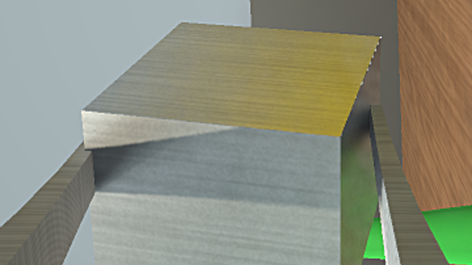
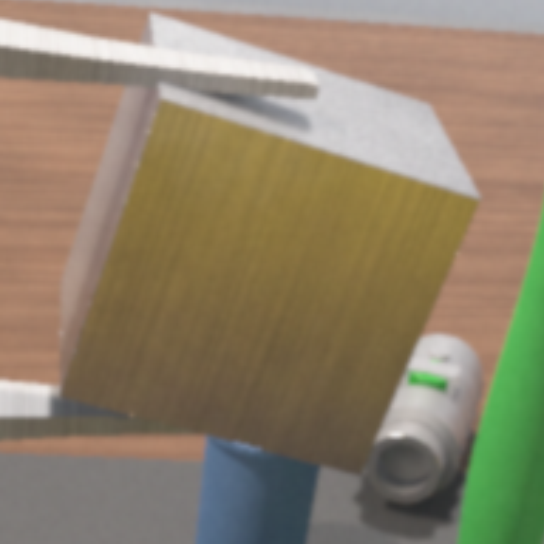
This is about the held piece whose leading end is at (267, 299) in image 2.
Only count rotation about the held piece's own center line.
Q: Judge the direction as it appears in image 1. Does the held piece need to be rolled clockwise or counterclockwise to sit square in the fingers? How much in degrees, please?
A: 13° counterclockwise
